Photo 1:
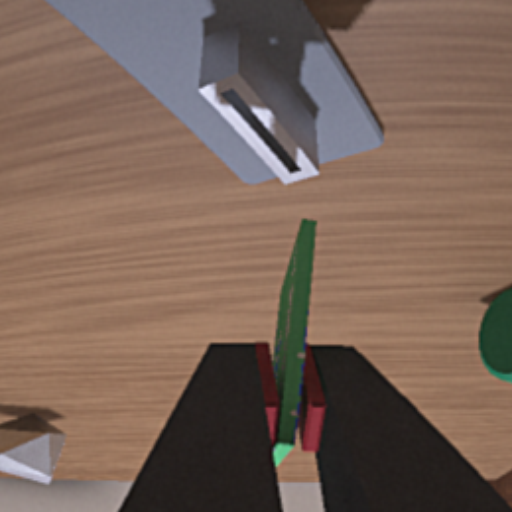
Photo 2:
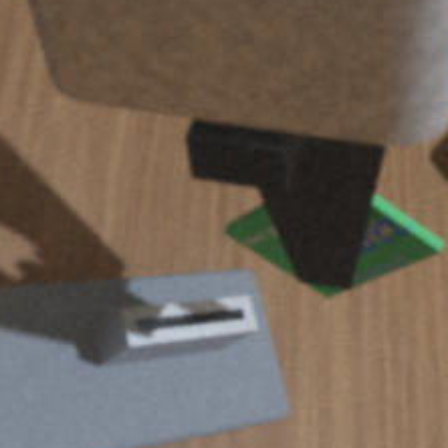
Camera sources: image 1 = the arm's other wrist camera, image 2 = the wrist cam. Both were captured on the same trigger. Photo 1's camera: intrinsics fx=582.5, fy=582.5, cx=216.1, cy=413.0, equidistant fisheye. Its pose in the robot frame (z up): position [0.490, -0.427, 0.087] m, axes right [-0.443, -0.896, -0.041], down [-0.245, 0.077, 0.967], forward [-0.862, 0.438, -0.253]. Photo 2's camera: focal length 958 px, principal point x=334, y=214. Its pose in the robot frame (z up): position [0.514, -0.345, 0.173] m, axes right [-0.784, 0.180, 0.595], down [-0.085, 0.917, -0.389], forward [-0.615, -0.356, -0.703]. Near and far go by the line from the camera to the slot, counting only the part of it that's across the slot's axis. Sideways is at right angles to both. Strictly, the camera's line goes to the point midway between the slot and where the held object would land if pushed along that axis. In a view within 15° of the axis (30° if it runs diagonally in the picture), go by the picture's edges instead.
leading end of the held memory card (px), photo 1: x=296, y=259
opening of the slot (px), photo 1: x=264, y=134
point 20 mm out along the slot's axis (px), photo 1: x=264, y=229
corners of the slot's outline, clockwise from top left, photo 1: x=219, y=93, x=232, y=88, x=302, y=170, x=290, y=173
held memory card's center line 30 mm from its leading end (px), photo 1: x=275, y=447
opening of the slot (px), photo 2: x=192, y=319
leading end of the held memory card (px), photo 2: x=278, y=262
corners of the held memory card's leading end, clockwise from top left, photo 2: x=226, y=224, x=330, y=289, x=327, y=298, x=222, y=233
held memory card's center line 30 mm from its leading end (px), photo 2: x=380, y=212
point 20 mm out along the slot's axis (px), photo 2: x=247, y=284
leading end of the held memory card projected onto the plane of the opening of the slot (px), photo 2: x=213, y=303
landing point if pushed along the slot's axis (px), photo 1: x=293, y=147
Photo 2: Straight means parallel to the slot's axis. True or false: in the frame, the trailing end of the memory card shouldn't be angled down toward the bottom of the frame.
True
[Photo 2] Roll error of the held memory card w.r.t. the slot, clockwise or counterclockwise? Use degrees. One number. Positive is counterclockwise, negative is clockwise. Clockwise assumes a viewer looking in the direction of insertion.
-35
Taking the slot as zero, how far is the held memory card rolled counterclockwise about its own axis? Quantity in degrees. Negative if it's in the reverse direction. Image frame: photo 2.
-35
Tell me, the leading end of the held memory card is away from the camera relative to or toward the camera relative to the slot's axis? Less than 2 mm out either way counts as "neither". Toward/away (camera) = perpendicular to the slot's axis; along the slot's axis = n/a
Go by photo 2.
away
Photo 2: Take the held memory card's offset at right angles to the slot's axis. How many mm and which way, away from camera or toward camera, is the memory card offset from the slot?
6.2 mm away from the camera.
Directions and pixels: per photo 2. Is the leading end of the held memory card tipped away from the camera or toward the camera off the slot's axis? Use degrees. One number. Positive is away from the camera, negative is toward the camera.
4
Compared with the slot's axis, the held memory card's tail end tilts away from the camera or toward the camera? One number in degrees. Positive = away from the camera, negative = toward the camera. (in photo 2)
-4
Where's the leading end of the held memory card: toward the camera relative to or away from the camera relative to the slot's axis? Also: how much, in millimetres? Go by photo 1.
away, 3.7 mm
